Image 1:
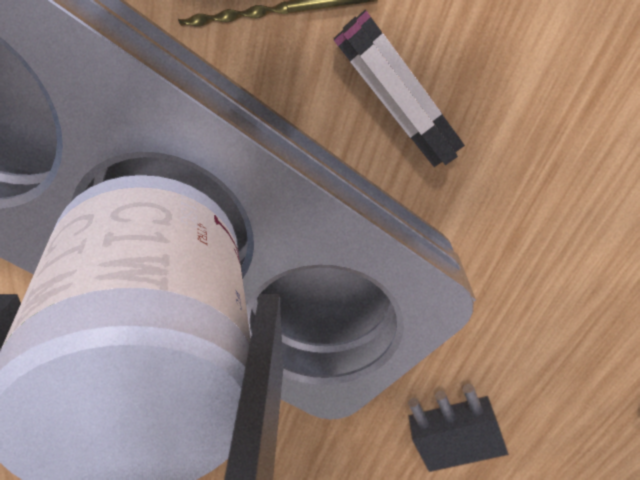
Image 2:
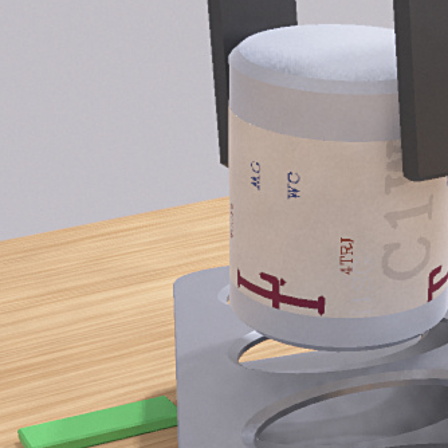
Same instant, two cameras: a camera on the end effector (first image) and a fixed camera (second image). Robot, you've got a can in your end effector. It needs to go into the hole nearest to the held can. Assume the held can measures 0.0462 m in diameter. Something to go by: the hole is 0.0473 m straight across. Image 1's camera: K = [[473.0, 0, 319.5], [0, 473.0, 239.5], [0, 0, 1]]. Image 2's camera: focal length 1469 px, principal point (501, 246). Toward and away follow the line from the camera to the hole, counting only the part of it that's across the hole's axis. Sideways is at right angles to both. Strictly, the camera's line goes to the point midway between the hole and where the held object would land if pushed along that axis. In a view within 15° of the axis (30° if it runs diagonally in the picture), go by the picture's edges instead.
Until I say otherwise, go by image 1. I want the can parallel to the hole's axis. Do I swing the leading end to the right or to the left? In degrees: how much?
13° right

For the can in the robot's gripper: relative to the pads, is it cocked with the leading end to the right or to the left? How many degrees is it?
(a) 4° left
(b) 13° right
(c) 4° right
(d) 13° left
d

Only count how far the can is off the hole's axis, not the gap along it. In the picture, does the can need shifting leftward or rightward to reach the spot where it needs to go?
It needs shifting rightward.

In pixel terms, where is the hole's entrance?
(163, 237)

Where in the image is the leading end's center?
(150, 249)

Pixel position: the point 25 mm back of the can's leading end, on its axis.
(142, 311)

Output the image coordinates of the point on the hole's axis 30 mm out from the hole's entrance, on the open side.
(123, 307)

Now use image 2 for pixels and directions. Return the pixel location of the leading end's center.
(339, 307)

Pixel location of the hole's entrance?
(348, 336)

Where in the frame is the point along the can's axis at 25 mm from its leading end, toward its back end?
(342, 197)

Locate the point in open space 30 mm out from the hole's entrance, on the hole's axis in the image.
(330, 198)

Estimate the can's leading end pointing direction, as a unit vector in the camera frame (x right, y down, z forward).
[-0.07, 0.92, 0.38]

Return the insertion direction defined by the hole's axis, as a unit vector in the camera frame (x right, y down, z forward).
[0.10, 0.97, 0.21]

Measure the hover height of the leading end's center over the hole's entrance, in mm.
6.3

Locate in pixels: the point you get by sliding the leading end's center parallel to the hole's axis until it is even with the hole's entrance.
(343, 335)

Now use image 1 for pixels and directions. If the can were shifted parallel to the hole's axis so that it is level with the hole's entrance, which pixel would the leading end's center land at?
(157, 237)

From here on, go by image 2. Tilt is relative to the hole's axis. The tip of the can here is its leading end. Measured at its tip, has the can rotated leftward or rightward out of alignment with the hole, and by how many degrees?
Leftward, 8°

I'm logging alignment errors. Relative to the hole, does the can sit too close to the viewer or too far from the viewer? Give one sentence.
It sits too far from the viewer.

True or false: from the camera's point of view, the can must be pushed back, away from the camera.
False
